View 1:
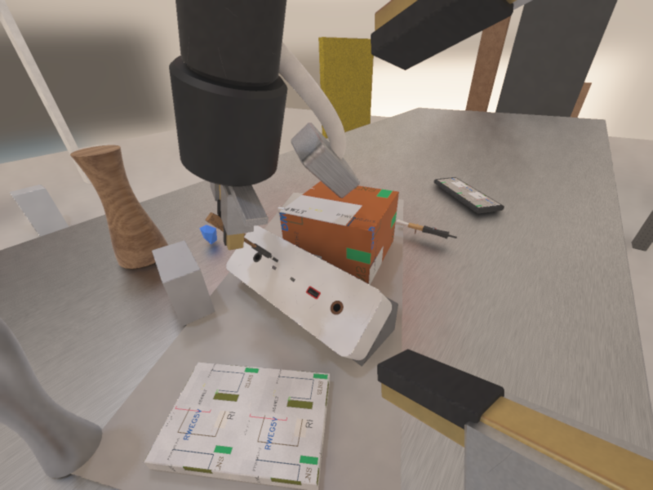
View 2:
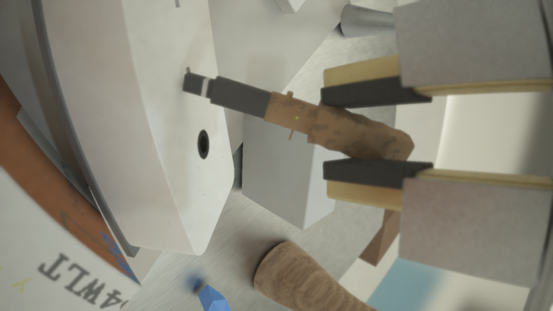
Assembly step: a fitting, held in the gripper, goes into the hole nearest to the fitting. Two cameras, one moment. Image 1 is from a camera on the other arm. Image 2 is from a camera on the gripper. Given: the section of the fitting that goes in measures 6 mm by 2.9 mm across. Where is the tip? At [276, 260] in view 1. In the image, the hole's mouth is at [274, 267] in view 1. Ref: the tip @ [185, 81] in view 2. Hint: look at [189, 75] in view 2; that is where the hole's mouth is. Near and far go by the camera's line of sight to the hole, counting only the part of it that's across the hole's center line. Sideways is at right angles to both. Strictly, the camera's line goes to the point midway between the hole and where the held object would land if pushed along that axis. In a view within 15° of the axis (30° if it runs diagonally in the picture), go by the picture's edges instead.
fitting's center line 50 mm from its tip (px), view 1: [235, 233]
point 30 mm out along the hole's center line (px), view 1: [255, 256]
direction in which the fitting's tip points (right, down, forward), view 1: [0.66, 0.52, 0.54]
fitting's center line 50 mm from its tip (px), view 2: [331, 127]
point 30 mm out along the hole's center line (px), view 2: [273, 68]
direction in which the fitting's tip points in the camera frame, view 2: [-0.95, -0.31, -0.03]
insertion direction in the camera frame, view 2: [-0.99, 0.00, 0.15]
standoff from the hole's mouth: 1.7 mm
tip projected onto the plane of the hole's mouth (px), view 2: [180, 81]
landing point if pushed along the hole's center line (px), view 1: [277, 261]
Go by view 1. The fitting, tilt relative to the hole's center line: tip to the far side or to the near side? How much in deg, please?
near side, 21°
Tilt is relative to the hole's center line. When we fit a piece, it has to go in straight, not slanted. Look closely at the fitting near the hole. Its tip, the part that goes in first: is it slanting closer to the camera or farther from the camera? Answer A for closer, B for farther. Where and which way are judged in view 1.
A
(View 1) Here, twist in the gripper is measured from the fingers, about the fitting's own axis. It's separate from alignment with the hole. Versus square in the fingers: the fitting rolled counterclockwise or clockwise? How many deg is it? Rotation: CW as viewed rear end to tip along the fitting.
Unclear from this view: somewhere between 17° counterclockwise and 47° counterclockwise. A closer look or another angle would help.
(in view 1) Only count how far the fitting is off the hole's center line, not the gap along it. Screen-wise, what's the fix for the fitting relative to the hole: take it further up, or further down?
Take it further down on the screen.
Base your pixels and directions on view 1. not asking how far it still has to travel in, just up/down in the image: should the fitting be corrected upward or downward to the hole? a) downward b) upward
a
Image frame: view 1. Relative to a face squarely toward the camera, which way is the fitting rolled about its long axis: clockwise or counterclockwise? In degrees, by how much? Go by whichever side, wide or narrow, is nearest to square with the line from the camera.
Can't tell exactly from this view: somewhere between 41° clockwise and 12° counterclockwise. I'd look again from closer, or from another side.
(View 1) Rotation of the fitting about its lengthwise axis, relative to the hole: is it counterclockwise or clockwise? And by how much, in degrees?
Can't tell exactly from this view: probably between 22° clockwise and 7° counterclockwise. I'd look again from closer, or from another side.
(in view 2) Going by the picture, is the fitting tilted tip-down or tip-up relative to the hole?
tip-up
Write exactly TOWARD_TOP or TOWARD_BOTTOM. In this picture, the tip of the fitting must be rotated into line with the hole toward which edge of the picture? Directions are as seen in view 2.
TOWARD_BOTTOM
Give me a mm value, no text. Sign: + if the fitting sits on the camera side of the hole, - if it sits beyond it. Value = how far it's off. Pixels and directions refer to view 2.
7.1
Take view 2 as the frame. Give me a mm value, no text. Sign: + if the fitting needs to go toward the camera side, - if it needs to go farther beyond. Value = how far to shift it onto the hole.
-7.1
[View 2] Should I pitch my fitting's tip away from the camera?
Yes.
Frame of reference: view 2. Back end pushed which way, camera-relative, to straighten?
Toward the camera.
